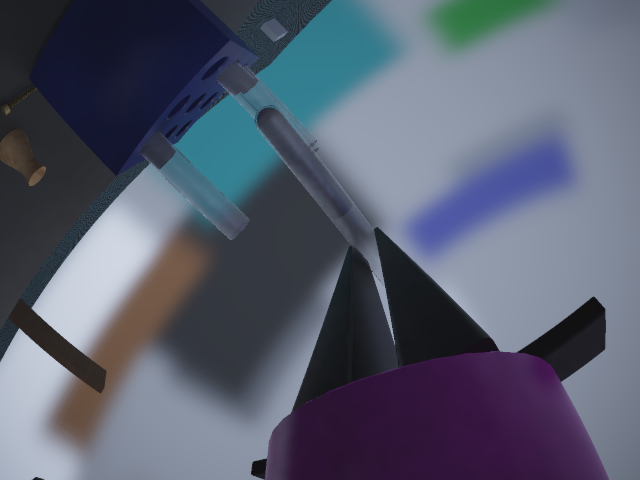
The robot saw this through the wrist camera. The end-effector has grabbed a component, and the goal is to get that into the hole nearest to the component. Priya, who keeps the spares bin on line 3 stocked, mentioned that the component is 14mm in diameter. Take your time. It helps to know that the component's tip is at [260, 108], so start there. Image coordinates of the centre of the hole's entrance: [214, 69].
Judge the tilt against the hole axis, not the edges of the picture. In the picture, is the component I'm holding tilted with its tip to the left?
No

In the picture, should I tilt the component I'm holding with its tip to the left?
Yes

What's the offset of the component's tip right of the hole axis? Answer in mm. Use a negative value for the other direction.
2

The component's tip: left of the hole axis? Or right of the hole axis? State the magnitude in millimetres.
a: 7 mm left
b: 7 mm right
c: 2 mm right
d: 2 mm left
c

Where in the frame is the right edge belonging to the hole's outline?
[227, 57]

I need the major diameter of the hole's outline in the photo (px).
34

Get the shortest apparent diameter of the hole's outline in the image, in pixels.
8

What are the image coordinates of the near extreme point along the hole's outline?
[211, 66]

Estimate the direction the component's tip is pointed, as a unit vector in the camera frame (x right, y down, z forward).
[-0.60, -0.70, -0.39]

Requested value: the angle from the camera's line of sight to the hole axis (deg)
76

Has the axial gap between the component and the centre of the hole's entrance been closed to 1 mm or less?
No

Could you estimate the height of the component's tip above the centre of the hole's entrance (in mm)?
27

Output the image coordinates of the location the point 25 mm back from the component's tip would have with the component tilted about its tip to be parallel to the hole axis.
[298, 148]

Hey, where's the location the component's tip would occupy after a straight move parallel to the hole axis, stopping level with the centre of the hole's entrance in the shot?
[219, 67]
